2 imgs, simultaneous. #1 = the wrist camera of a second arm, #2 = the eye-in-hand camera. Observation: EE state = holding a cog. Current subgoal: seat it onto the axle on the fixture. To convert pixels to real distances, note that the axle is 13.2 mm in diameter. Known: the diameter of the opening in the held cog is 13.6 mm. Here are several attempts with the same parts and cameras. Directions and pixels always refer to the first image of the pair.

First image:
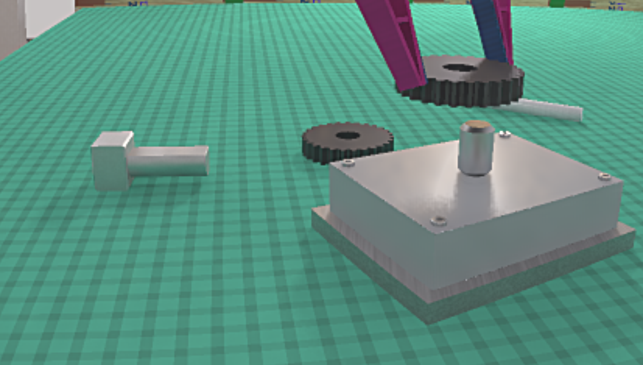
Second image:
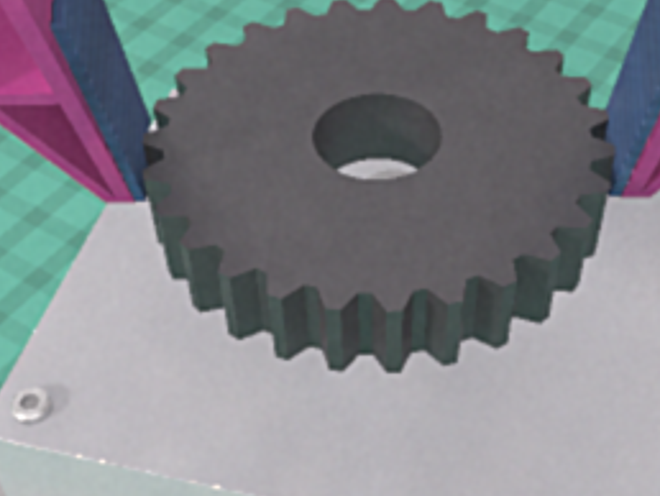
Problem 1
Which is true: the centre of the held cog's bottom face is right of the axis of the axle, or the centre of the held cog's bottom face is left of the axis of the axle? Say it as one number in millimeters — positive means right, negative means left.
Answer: -8.0
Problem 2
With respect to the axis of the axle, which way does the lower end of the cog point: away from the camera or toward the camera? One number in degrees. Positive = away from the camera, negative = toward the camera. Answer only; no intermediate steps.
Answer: 0
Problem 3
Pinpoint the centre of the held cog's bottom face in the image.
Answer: (458, 91)

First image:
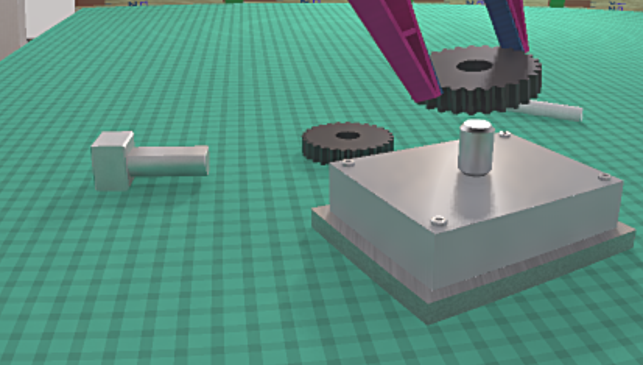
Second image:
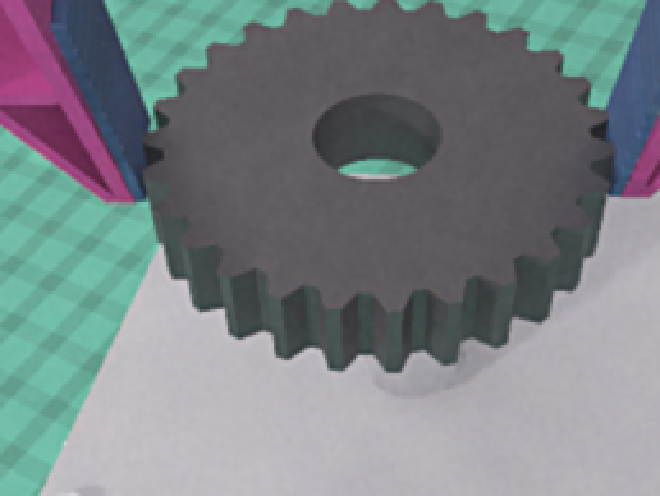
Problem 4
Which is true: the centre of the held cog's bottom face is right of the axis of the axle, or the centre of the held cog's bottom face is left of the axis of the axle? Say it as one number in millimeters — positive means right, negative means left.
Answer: -1.7
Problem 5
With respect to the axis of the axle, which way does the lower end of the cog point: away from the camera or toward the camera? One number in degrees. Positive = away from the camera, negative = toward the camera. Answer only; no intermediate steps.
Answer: 8
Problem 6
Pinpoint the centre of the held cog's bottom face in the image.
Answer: (475, 89)

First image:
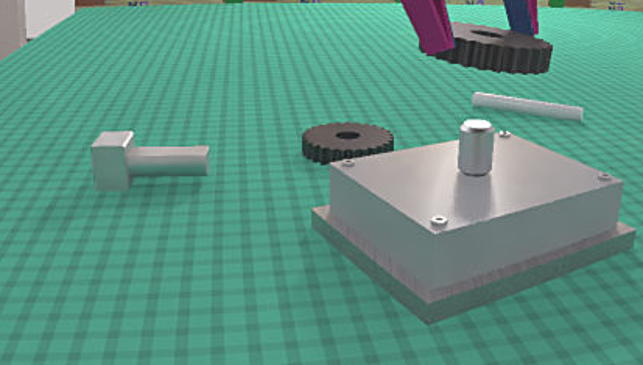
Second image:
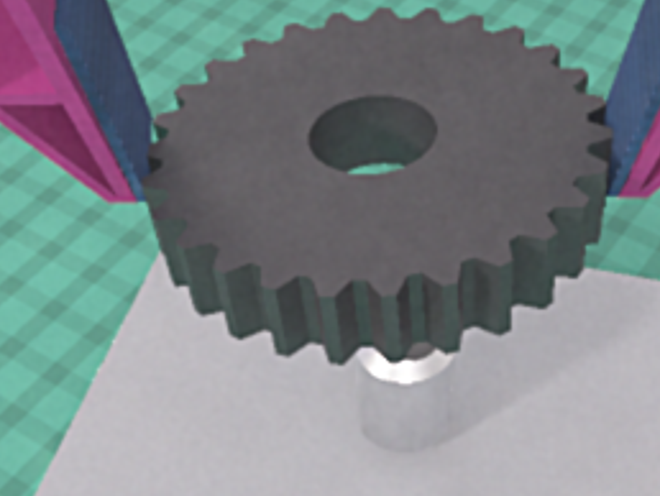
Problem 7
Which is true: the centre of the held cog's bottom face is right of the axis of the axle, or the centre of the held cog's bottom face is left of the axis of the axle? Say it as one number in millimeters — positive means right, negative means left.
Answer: 0.5
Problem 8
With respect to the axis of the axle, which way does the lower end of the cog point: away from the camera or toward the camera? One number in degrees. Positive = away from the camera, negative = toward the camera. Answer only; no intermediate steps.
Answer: -1
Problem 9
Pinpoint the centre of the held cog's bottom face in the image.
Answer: (483, 58)
